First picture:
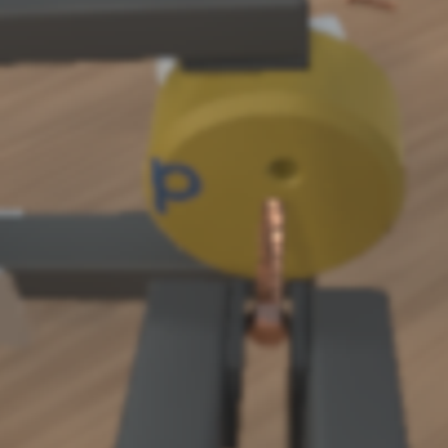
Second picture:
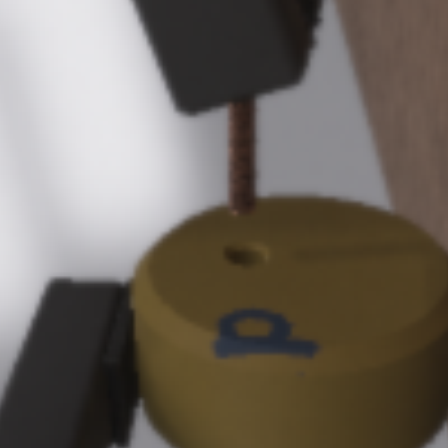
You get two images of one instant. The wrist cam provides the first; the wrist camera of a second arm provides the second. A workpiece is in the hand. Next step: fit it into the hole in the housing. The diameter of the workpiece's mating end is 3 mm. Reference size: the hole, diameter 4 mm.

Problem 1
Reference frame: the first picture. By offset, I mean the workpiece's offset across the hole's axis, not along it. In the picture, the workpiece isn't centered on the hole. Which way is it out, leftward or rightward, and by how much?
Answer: Leftward, 1 mm
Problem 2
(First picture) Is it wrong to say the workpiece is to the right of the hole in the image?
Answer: Yes
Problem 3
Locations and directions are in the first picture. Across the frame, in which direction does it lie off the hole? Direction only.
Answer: left
